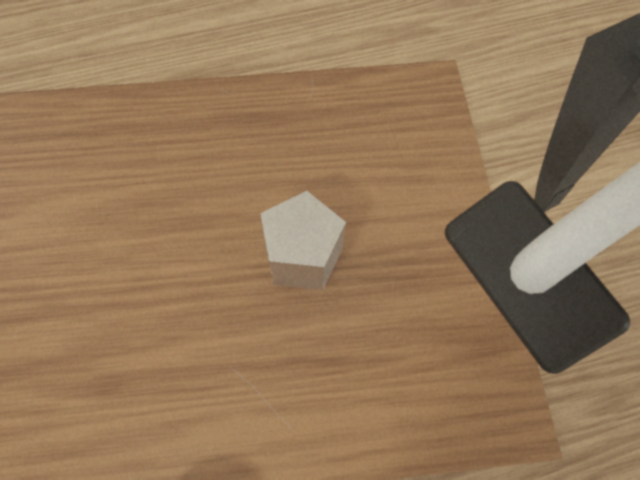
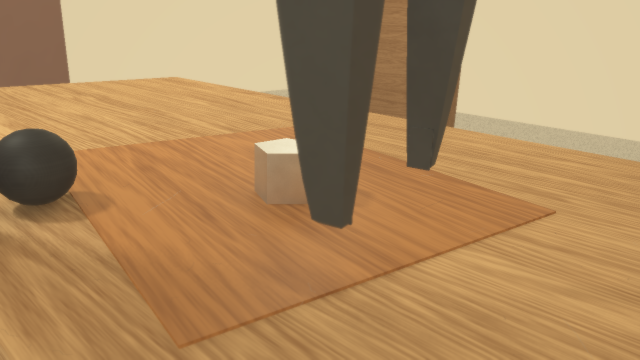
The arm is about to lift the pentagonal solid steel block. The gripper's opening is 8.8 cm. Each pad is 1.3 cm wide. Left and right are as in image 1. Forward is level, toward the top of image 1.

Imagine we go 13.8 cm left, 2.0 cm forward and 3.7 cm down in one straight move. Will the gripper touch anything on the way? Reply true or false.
true
